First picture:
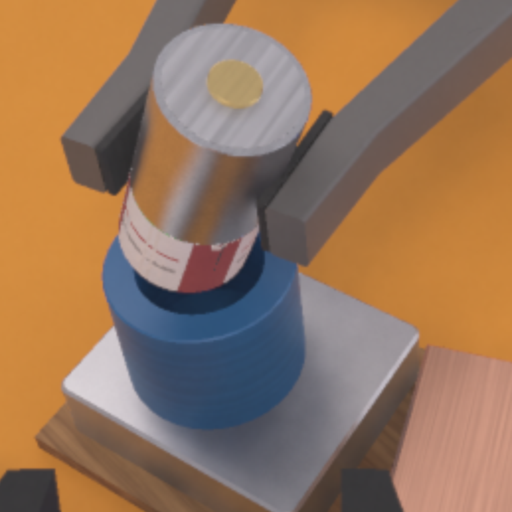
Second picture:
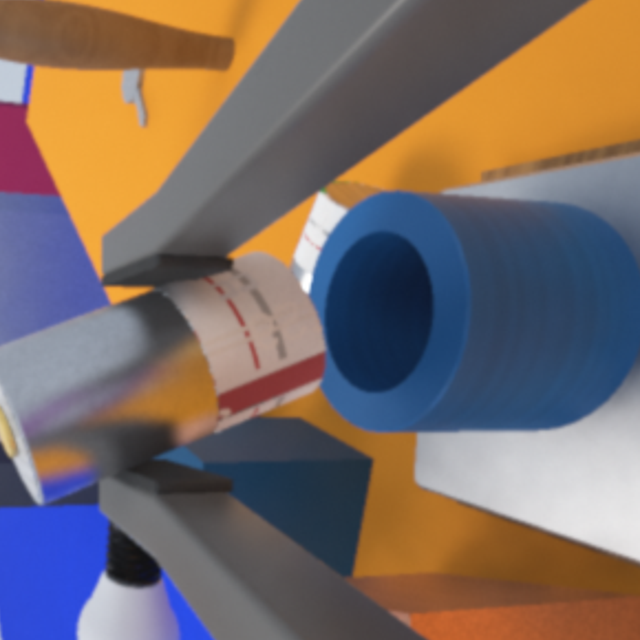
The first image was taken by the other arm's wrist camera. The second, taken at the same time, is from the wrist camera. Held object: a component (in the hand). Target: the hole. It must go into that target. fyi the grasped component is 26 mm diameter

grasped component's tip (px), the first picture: (184, 233)
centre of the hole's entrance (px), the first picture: (199, 262)
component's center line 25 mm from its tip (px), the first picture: (207, 167)
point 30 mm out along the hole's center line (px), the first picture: (179, 161)
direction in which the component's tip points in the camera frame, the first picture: [-0.27, 0.51, 0.82]
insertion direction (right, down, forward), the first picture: [0.03, 0.69, 0.72]
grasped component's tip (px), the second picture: (278, 322)
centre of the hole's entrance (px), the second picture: (373, 312)
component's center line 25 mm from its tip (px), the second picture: (148, 374)
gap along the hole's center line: 15 mm
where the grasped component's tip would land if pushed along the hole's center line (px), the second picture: (355, 324)
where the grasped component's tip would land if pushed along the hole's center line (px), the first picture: (194, 281)
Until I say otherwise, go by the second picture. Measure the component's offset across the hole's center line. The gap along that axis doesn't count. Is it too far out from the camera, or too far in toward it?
Too far out from the camera, 5 mm.
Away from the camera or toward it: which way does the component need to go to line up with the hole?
toward
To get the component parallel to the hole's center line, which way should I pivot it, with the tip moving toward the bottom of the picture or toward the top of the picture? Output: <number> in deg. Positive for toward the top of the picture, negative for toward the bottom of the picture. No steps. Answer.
-21
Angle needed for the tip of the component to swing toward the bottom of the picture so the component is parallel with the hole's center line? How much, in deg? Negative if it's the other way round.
21
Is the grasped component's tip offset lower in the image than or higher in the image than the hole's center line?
lower
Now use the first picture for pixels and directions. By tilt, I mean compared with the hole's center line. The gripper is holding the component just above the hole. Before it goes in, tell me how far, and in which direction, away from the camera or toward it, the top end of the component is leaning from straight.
16 degrees, toward the camera
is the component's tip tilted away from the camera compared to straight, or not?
yes
